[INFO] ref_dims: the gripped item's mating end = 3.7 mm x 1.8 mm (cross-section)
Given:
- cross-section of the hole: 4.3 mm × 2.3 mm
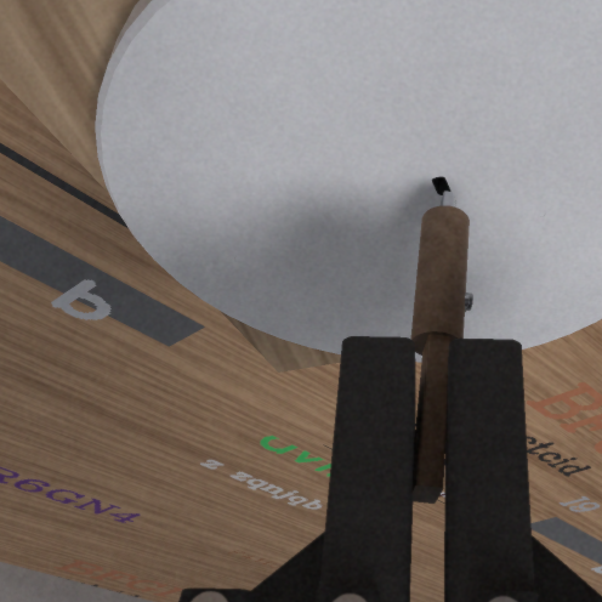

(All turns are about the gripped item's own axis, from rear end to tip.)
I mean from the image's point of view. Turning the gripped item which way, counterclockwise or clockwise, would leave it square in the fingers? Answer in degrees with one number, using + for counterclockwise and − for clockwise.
9
